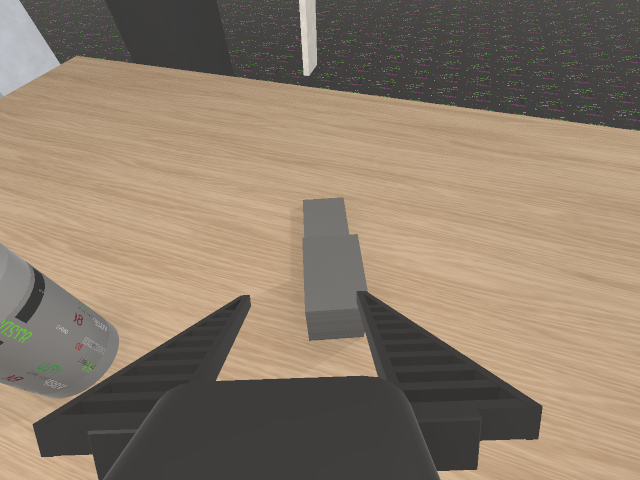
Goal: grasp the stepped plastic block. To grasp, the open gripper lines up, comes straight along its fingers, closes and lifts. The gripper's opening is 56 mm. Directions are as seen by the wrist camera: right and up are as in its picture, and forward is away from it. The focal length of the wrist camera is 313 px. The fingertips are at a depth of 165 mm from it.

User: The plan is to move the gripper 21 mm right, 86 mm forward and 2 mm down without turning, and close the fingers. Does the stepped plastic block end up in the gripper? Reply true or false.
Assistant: true

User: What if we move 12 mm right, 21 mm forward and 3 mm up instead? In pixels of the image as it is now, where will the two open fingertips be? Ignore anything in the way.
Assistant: [278, 289] and [372, 285]

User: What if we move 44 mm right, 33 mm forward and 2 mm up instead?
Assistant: [331, 286] and [419, 283]

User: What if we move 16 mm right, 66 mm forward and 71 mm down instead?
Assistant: [292, 379] and [368, 376]

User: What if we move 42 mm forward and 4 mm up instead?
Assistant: [264, 282] and [349, 279]
